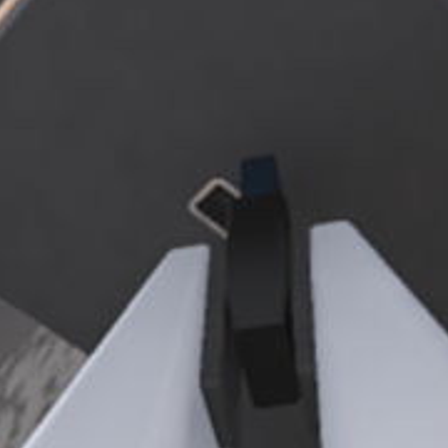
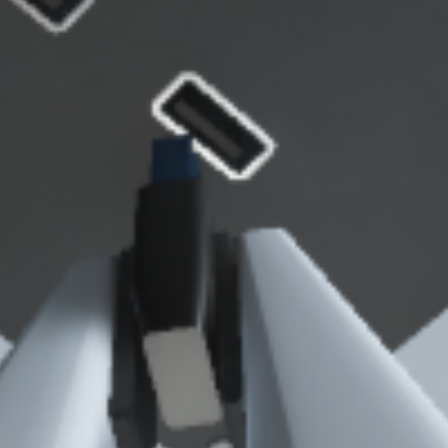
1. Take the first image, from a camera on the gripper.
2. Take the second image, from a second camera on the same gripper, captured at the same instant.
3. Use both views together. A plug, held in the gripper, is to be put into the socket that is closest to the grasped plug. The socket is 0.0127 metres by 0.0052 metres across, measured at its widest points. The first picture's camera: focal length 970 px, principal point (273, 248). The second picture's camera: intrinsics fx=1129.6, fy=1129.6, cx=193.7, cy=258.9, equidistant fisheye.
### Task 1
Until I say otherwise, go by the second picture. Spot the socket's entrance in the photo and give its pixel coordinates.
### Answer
(214, 127)
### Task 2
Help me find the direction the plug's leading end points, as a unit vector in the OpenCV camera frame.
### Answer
[-0.01, -0.54, 0.84]
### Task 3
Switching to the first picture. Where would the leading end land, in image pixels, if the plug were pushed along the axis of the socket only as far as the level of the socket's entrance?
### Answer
(266, 186)
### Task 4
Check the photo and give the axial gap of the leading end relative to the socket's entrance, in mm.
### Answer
2.5 mm
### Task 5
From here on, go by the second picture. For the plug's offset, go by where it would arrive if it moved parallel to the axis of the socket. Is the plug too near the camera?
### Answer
No
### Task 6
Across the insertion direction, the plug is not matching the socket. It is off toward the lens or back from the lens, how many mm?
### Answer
Back from the lens, 5.4 mm.
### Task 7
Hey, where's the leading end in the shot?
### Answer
(182, 182)
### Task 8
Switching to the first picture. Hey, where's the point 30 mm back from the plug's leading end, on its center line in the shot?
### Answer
(267, 336)
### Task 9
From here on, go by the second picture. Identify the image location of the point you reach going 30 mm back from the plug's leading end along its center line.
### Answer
(183, 344)
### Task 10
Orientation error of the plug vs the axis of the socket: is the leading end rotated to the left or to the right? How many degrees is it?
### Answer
0°
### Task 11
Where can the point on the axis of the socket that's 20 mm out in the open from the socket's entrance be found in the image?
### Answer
(220, 218)
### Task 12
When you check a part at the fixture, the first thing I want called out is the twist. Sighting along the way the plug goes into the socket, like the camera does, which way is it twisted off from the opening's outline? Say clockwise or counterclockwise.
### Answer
clockwise
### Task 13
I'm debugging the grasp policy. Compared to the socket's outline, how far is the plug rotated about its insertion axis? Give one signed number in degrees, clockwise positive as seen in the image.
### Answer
36°
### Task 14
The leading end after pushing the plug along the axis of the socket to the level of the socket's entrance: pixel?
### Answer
(182, 171)
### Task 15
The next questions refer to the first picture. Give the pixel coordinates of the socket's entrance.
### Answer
(240, 221)
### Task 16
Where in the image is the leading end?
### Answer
(266, 195)
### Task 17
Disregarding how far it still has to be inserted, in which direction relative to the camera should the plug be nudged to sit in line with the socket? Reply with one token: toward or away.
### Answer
away
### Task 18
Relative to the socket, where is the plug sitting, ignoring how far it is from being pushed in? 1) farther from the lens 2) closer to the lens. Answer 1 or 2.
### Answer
2
